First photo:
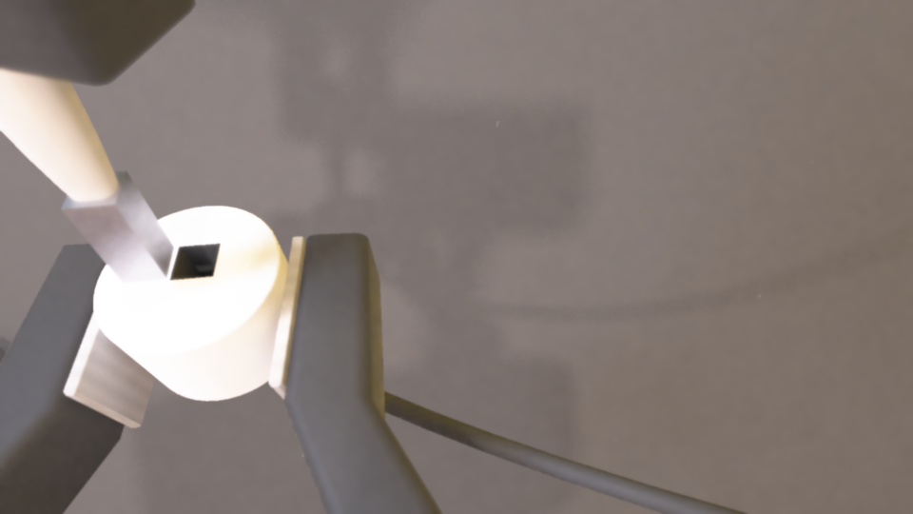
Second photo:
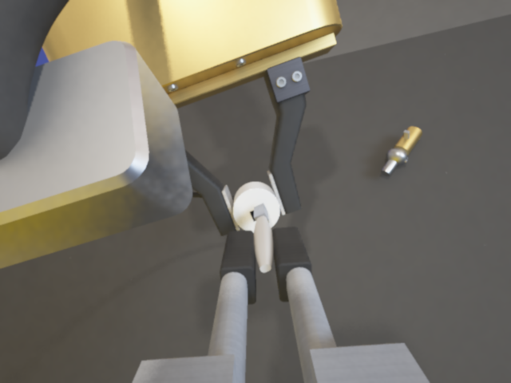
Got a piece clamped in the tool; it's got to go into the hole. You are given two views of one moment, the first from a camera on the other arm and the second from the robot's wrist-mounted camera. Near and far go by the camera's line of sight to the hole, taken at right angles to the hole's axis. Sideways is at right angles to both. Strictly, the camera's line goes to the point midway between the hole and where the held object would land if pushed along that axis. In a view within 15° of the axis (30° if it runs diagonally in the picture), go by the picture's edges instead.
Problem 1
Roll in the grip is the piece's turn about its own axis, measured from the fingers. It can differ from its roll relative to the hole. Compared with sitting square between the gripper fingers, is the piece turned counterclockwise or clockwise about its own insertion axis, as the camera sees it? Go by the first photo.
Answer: Counterclockwise
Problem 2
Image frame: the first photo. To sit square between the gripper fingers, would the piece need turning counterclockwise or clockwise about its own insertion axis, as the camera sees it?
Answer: Clockwise
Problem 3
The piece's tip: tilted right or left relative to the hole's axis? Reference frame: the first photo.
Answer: left
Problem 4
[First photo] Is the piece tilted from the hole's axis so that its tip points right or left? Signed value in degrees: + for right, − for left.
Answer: -3
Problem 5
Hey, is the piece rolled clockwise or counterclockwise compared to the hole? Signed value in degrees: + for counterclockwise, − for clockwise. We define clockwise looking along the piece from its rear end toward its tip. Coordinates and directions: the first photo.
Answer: 3
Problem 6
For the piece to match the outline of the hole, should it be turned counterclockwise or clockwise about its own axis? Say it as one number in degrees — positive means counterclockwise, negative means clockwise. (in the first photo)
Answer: -3
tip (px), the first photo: (150, 265)
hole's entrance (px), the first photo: (195, 261)
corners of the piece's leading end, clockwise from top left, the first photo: (133, 252), (175, 248), (167, 280), (123, 284)
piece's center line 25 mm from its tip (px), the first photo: (34, 105)
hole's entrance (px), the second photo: (256, 214)
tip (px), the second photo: (260, 209)
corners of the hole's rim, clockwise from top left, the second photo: (249, 211), (260, 207), (264, 217), (253, 221)
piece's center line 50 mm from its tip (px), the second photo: (265, 263)
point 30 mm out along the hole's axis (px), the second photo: (260, 238)
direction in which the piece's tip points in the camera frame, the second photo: [-0.01, -0.30, 0.95]
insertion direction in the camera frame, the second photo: [-0.05, -0.26, 0.97]
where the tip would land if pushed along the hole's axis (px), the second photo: (260, 206)
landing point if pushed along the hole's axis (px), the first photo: (165, 283)
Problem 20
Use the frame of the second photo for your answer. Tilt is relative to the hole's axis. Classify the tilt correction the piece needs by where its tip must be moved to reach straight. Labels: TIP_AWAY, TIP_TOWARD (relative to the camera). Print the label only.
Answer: TIP_AWAY
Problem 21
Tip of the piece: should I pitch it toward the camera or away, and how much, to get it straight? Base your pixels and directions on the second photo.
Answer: Away, 2°
